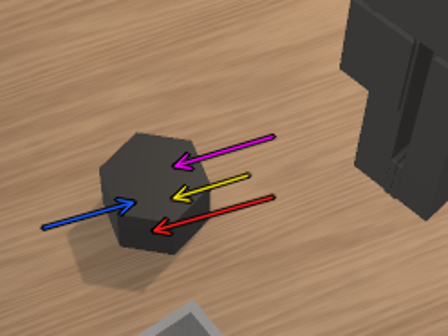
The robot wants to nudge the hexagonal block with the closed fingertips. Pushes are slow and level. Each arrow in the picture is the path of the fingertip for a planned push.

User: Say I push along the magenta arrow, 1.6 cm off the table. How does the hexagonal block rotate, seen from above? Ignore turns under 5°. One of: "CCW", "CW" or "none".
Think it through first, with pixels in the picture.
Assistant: The push goes from (273, 136) to (175, 165).
In the picture, it goes mostly left.
The center of mass is at (155, 193).
The push's line passes above the center of mass.
Pushing left, above the center of mass, turns it counterclockwise.
Answer: CCW
